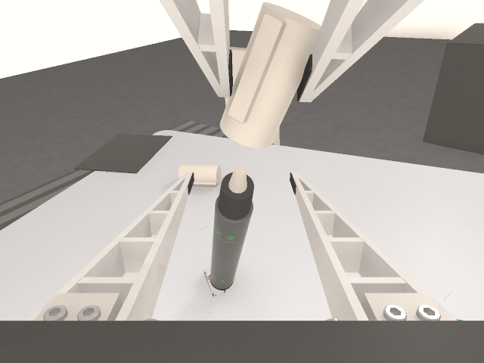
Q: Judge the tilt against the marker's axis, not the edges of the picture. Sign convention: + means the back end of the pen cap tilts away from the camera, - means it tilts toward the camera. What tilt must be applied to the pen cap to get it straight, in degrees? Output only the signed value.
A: -21.9

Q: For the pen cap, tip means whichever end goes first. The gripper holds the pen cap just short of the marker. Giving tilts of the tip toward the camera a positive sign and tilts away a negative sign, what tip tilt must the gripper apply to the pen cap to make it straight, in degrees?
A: -21.9°

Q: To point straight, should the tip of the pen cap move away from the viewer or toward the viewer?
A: away

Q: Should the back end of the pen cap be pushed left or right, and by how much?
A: Left, 11.8°

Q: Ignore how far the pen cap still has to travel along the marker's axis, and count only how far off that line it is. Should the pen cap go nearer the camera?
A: Yes

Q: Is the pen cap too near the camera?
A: No
